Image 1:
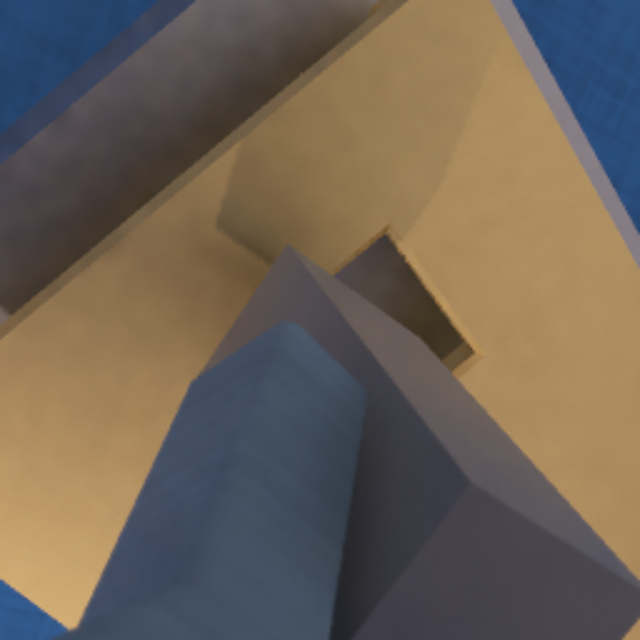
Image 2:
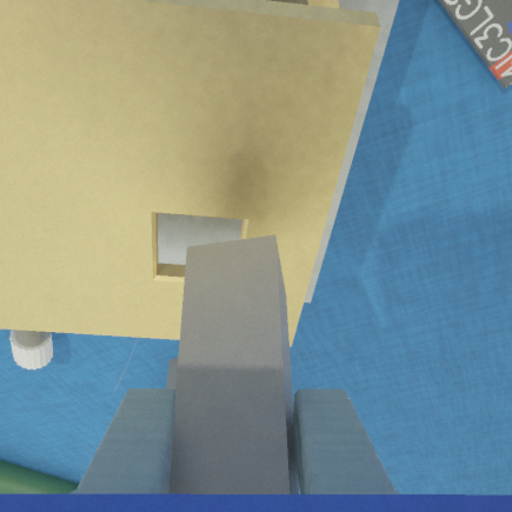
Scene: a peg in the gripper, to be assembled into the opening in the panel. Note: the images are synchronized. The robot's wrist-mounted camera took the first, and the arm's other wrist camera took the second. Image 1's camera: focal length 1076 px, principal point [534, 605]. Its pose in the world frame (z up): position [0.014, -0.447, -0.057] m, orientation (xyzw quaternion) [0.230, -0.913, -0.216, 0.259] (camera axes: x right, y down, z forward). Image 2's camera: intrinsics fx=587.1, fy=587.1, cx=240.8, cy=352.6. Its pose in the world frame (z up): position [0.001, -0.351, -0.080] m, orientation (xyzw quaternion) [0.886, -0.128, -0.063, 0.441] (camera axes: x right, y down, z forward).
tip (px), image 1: [309, 360]
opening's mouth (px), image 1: [374, 346]
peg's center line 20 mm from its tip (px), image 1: [361, 443]
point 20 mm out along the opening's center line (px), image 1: [429, 416]
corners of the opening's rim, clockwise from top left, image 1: [261, 338], [389, 233], [477, 355], [361, 449]
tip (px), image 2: [238, 272]
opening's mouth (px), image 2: [198, 251]
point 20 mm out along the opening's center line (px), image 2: [193, 327]
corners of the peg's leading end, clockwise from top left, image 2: [186, 246], [275, 234], [286, 295], [206, 305]
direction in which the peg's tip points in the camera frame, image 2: [0.00, -0.80, 0.60]
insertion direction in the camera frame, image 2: [0.00, -0.80, 0.60]
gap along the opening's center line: 10.8 mm
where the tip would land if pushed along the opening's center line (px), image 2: [238, 233]
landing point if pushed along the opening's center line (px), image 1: [287, 325]

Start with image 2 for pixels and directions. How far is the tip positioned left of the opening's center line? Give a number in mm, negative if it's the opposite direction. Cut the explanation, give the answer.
-8.1

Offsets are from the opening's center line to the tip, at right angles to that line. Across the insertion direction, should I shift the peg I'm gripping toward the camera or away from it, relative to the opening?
I should shift it away from the camera.

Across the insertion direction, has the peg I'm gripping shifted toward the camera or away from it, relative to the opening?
It has shifted toward the camera.

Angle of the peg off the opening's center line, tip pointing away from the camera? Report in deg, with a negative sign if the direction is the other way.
0

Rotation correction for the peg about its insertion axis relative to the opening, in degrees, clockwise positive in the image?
+16

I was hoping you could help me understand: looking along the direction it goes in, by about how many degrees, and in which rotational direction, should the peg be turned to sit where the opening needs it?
16° clockwise

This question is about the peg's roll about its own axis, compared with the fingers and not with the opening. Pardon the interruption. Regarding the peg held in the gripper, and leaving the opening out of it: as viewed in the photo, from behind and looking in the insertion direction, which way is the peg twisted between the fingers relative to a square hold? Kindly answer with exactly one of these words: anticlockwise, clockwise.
anticlockwise

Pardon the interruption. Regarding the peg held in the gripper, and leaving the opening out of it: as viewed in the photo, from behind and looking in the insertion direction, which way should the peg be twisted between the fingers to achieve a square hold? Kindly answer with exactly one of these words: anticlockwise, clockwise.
clockwise
